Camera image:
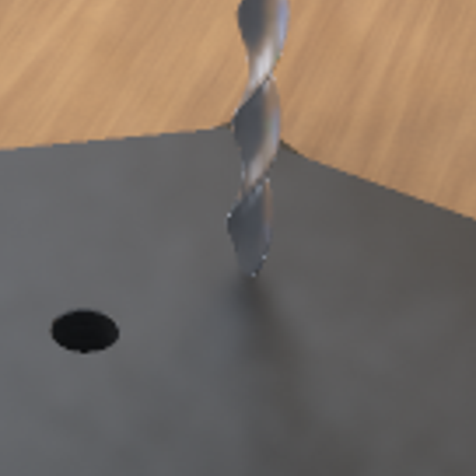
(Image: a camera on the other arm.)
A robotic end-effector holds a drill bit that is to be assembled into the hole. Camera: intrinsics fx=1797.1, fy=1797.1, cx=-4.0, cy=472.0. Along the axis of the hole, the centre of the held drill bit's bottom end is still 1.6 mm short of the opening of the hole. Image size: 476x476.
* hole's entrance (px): (85, 330)
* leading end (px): (247, 261)
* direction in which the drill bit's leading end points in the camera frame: [0.06, 0.67, 0.74]
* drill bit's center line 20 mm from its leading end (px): (256, 127)
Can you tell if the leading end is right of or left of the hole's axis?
right
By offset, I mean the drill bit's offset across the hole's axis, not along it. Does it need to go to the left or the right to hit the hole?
left
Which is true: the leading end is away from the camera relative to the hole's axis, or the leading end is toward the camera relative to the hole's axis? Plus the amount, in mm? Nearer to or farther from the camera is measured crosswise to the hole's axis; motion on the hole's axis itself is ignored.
13.4 mm away
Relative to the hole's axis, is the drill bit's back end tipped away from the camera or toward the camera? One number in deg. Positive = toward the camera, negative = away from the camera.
5
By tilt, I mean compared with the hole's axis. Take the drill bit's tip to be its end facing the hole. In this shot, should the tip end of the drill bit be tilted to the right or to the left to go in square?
It should be tilted to the left.
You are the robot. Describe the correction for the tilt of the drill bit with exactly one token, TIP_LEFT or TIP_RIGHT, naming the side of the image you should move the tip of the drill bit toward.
TIP_LEFT
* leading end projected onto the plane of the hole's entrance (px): (246, 271)
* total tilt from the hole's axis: 5°
